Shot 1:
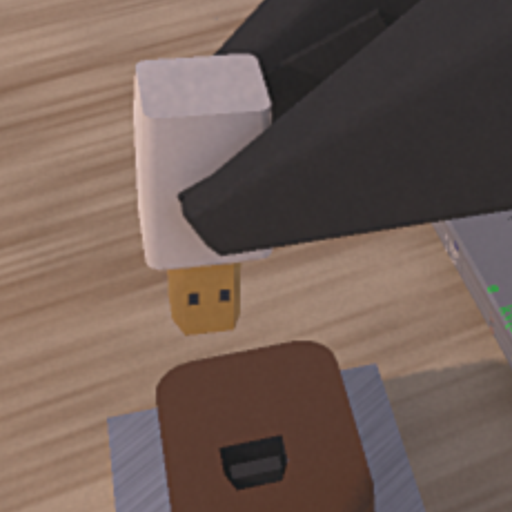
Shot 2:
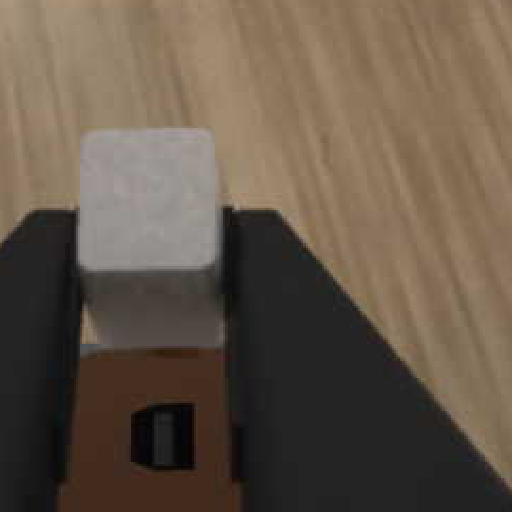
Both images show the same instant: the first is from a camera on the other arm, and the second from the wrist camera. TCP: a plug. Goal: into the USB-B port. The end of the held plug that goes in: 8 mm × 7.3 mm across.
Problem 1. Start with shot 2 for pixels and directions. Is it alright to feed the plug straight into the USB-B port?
No. Tilt the plug's upper end 5.9° away from the camera, pivoting on its leading end. Shift the plug 2 mm left and 3 mm towards the camera. Then guide it straight in.
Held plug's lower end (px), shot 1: [205, 313]
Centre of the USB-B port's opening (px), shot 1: [255, 463]
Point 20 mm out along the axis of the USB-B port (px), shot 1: [239, 351]
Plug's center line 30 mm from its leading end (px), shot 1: [202, 98]
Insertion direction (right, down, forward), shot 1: [0.02, 0.81, 0.59]
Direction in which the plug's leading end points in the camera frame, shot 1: [-0.08, 0.82, 0.57]
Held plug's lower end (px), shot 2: [166, 321]
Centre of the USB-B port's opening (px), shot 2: [162, 436]
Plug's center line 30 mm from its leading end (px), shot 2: [148, 205]
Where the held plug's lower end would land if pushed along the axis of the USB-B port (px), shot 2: [176, 411]
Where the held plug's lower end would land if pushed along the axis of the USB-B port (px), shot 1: [229, 458]
